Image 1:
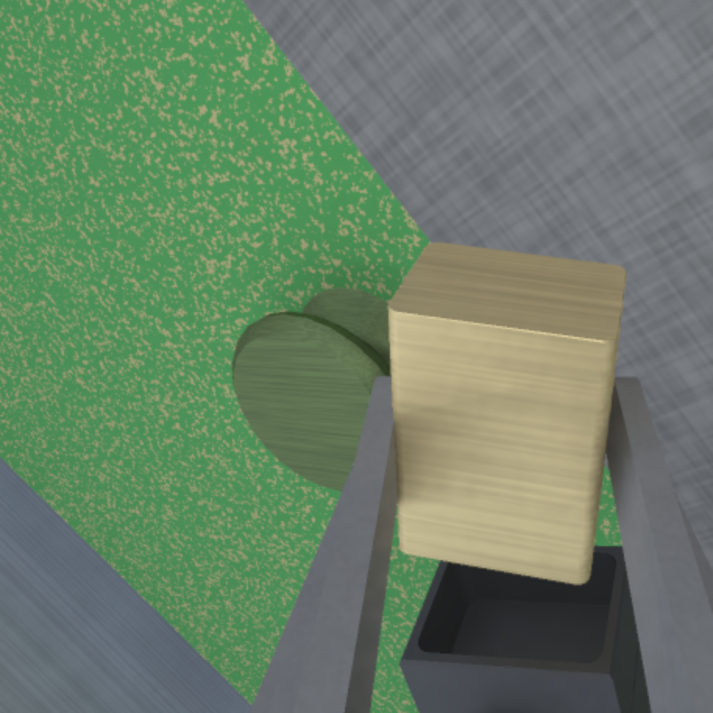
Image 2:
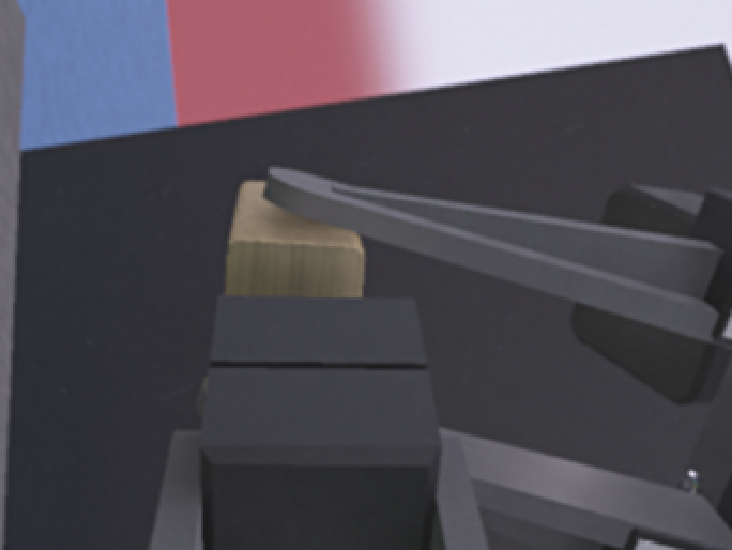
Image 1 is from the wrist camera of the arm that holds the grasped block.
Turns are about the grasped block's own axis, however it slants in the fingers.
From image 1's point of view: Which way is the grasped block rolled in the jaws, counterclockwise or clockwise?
Clockwise
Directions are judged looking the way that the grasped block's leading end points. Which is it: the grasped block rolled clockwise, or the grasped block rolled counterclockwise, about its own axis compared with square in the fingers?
Clockwise
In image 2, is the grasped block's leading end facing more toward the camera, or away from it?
Toward
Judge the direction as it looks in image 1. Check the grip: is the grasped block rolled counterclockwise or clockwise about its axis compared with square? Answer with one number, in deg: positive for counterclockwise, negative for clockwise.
-13
